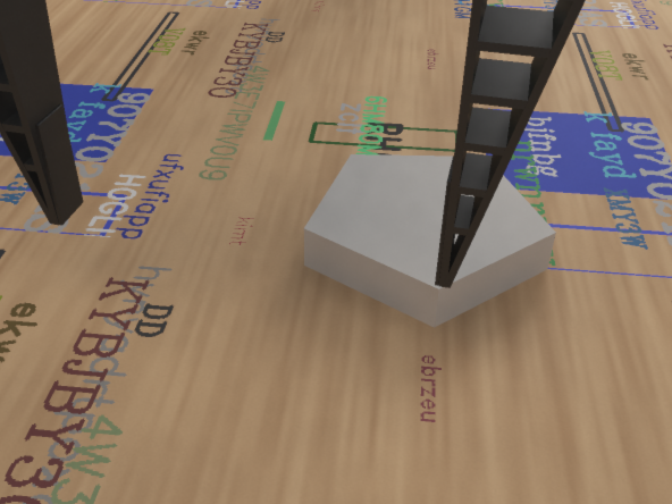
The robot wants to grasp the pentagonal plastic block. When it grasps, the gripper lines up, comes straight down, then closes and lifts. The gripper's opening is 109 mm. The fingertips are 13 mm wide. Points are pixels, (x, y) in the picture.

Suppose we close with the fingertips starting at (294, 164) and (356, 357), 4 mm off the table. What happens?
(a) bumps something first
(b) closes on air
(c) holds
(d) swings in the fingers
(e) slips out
e
